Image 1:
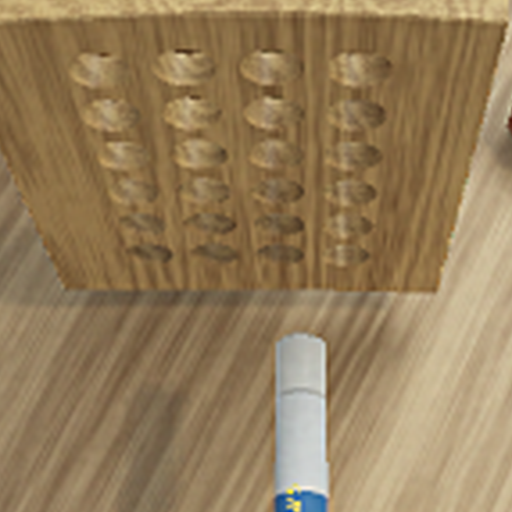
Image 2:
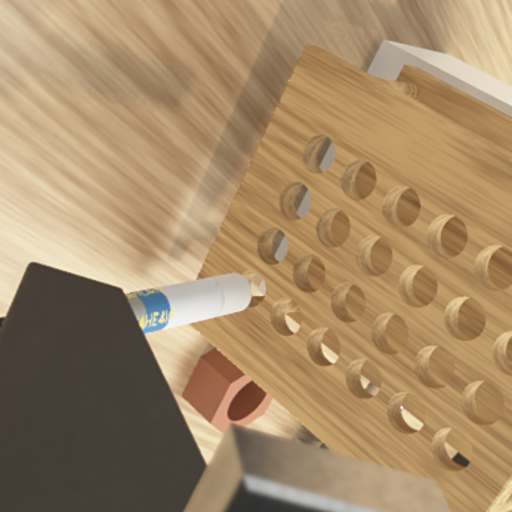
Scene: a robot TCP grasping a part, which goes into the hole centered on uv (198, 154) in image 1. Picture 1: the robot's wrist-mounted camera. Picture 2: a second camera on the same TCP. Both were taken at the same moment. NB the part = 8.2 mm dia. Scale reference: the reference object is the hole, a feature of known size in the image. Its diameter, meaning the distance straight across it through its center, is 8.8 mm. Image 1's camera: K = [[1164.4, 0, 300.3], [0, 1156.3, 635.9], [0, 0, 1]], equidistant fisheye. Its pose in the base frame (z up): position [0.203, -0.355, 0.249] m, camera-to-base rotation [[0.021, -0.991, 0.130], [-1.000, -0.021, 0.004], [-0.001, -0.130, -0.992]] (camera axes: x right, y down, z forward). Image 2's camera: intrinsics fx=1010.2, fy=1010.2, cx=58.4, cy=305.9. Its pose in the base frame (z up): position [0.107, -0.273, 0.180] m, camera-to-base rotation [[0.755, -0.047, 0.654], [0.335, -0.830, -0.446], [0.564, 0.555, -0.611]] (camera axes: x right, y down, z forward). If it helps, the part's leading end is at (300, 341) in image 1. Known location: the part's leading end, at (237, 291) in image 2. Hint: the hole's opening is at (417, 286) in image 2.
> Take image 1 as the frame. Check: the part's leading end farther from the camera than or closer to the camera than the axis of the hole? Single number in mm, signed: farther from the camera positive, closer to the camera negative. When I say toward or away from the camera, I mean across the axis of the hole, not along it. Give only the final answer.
23.1

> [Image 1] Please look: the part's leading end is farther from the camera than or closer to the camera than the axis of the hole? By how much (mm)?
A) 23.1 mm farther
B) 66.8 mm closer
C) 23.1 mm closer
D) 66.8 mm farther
A

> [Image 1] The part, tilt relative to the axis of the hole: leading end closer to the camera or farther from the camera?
farther

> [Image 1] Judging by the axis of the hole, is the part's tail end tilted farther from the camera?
no

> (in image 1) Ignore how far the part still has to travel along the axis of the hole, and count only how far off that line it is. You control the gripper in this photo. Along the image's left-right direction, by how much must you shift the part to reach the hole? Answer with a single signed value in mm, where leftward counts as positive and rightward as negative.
+17.4 mm
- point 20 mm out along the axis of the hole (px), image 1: (191, 268)
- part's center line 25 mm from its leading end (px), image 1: (300, 479)
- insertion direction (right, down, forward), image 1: [0.02, -0.99, 0.13]
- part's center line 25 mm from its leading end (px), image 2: (165, 307)
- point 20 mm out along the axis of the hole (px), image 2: (362, 289)
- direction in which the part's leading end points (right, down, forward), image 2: [0.69, -0.13, 0.71]
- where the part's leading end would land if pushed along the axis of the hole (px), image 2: (299, 288)
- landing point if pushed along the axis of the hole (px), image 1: (303, 226)

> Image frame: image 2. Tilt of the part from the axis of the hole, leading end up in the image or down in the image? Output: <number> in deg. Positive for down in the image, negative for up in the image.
-5
